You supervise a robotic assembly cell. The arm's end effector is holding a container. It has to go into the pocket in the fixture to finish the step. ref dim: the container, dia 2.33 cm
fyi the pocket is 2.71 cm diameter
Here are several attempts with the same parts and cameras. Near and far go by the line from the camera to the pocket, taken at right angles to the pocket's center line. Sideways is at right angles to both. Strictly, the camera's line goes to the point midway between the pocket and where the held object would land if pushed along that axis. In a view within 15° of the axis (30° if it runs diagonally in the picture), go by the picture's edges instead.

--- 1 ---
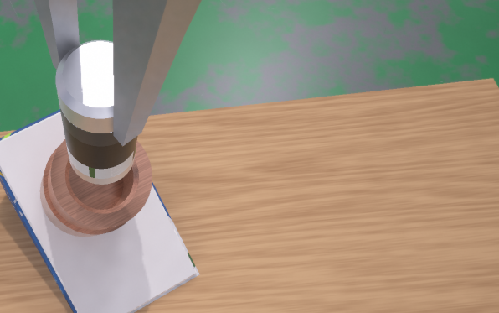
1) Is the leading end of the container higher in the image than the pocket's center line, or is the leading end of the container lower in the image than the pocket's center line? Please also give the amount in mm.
higher, 3.2 mm
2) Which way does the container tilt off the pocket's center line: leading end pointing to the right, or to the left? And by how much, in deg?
right, 9.9°
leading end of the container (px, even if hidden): [101, 156]

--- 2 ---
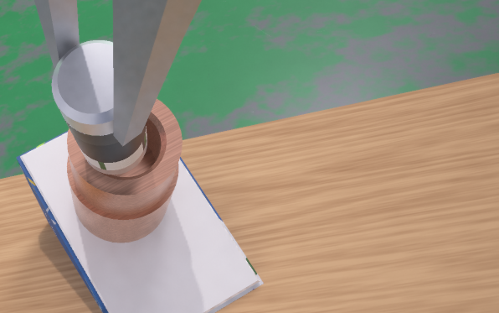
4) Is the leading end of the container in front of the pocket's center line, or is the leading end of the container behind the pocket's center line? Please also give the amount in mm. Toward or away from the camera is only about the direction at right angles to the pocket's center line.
in front, 3.6 mm
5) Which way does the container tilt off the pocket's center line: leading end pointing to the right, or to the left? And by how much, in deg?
right, 6.8°
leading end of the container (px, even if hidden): [115, 144]

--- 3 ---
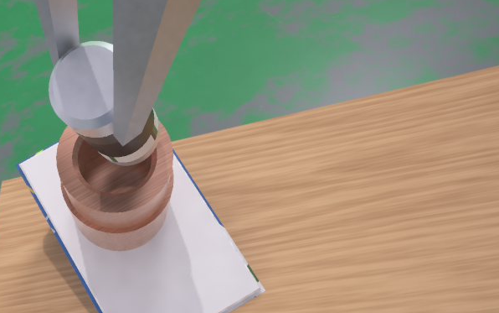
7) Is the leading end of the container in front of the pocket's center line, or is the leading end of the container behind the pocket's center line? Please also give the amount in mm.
behind, 6.3 mm
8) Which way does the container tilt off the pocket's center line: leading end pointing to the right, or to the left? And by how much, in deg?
right, 12.2°
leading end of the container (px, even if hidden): [128, 134]

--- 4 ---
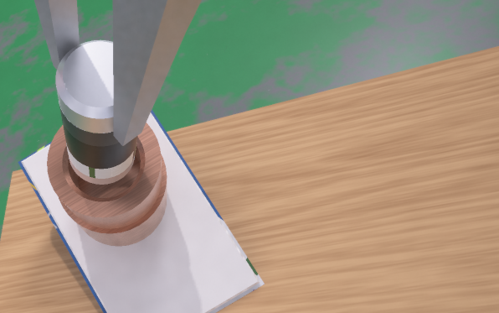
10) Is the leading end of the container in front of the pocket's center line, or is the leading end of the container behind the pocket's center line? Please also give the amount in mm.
behind, 0.1 mm
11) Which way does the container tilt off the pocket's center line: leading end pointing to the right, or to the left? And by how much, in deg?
left, 9.0°
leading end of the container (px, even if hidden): [101, 156]

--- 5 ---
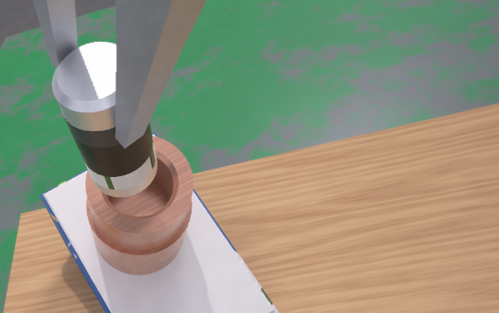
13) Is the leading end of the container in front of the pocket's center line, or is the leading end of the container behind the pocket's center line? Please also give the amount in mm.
in front, 4.3 mm
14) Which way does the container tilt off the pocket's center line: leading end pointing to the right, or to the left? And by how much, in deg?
right, 8.6°
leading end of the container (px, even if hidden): [124, 170]

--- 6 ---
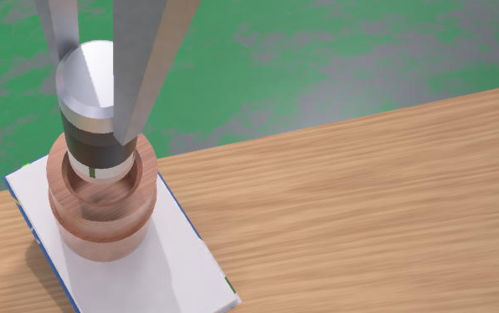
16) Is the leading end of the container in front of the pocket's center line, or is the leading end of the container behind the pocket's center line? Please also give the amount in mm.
0.0 mm
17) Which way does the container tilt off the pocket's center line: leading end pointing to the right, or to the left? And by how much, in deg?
0.0°
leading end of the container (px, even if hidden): [101, 156]

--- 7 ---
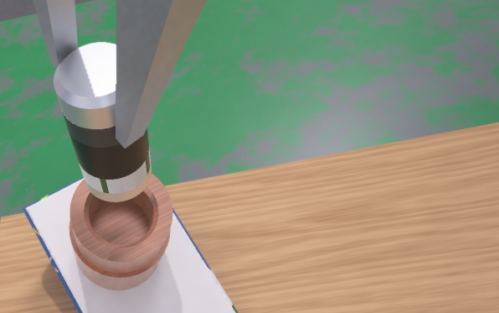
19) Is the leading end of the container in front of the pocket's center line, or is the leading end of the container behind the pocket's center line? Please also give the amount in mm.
behind, 2.5 mm
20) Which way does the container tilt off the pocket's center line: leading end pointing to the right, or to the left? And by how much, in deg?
right, 9.3°
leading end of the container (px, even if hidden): [118, 176]

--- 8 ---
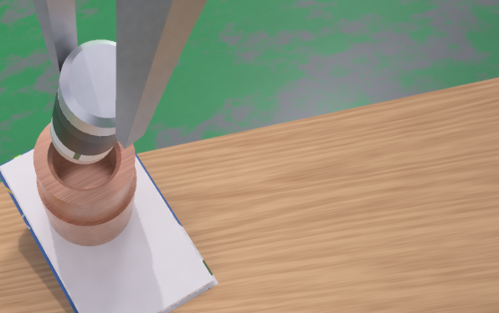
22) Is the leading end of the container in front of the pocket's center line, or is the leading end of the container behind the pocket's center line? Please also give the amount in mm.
in front, 3.4 mm
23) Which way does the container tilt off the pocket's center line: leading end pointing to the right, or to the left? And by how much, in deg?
left, 8.8°
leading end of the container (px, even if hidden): [82, 133]
